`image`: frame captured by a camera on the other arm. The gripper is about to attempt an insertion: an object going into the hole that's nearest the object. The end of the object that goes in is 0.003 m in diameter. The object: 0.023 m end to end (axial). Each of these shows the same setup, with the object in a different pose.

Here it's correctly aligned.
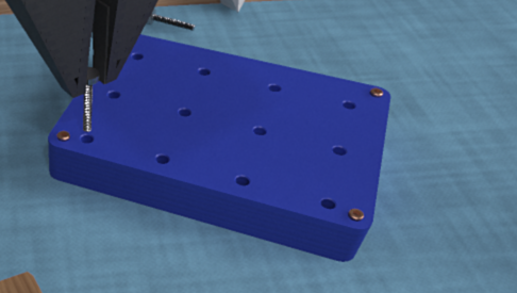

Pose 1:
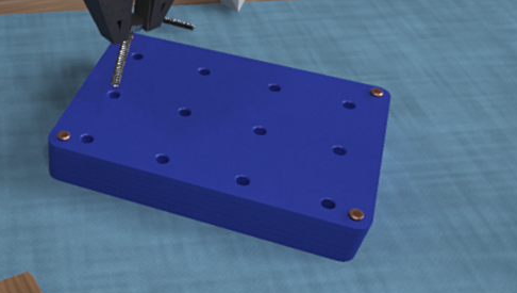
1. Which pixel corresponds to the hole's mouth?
[86, 138]

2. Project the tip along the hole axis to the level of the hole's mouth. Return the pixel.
[110, 145]

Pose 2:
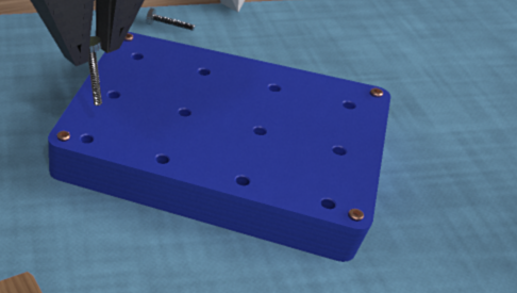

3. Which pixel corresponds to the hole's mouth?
[86, 138]

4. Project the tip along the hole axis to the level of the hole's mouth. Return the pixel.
[96, 130]
